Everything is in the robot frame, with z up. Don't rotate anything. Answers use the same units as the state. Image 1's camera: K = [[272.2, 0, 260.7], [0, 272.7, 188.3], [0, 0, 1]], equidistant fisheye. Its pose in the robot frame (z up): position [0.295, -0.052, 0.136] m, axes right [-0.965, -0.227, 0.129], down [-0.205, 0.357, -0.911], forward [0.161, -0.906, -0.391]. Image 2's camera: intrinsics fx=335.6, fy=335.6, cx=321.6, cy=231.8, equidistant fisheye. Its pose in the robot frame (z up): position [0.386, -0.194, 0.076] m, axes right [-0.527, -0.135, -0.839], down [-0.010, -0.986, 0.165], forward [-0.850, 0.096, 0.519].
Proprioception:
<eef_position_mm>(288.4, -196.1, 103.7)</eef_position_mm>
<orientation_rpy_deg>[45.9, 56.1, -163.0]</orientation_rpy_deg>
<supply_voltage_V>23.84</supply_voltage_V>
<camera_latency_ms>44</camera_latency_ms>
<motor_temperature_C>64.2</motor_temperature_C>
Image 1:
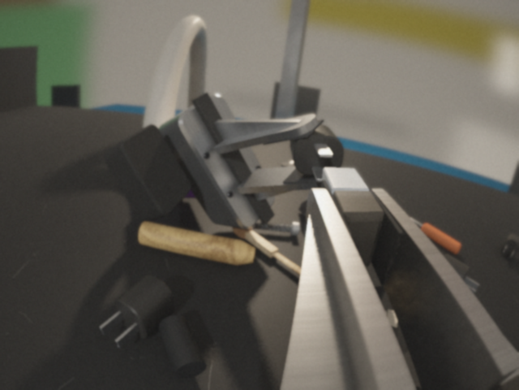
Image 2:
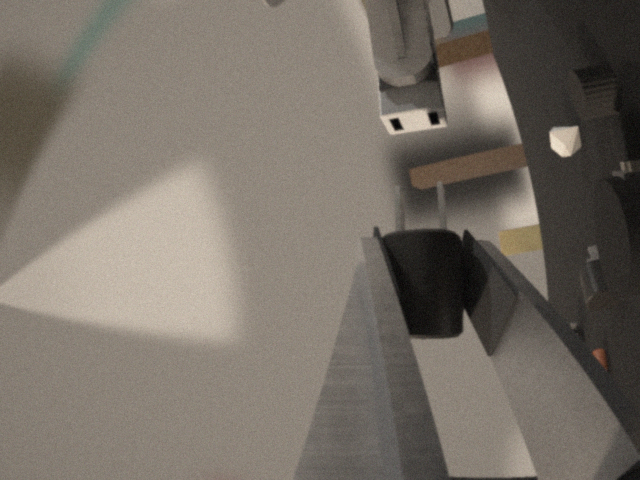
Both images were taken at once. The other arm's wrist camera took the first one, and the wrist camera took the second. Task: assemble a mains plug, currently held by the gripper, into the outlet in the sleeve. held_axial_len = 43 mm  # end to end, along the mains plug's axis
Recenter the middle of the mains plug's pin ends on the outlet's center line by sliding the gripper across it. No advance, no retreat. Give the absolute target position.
(288.0, -196.2, 103.5)
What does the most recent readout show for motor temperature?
64.2 C
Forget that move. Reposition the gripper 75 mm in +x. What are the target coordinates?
(363.4, -196.1, 103.7)
